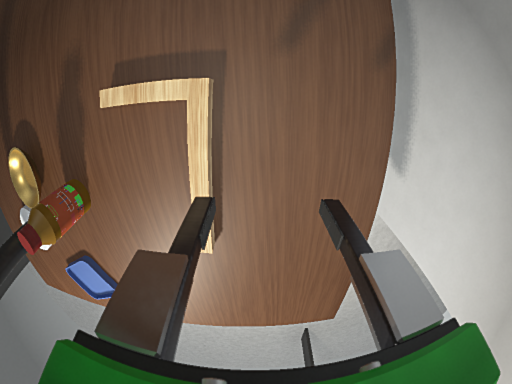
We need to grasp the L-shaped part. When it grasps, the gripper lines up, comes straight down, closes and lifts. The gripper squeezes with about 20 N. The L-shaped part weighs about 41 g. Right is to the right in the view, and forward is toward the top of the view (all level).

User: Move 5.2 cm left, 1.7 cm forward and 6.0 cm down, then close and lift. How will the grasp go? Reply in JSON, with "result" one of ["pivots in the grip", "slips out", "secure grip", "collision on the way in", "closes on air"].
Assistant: {"result": "secure grip"}

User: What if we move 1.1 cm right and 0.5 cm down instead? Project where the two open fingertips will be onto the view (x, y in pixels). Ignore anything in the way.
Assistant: (235, 199) and (334, 201)

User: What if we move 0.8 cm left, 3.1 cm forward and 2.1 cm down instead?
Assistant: (205, 141) and (304, 144)

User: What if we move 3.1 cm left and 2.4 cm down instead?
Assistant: (178, 186) and (265, 187)
